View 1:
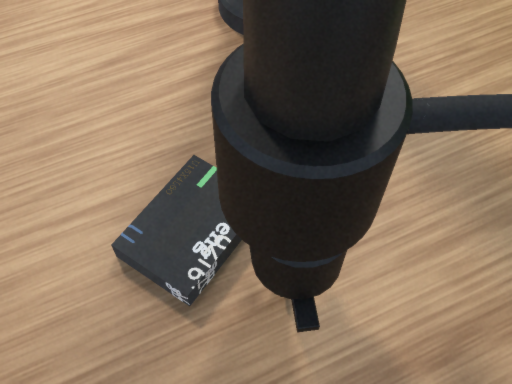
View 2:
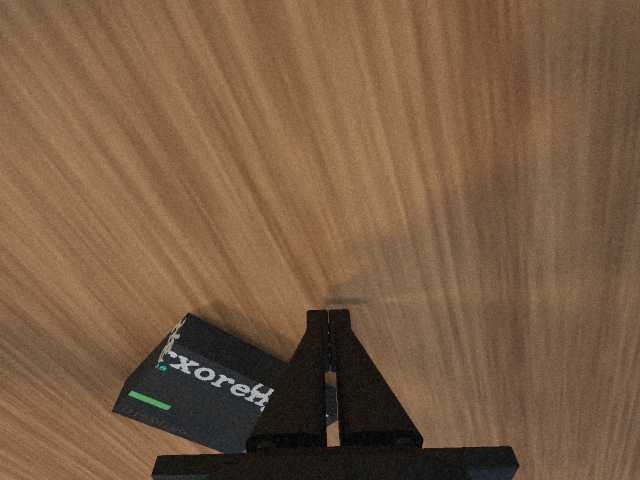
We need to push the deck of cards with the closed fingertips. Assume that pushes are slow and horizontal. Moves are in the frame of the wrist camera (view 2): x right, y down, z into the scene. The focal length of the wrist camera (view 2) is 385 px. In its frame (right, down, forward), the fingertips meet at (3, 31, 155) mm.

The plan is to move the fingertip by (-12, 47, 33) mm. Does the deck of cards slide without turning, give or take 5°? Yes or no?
No

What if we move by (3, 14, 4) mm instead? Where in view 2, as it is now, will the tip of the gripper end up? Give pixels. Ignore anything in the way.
(336, 350)
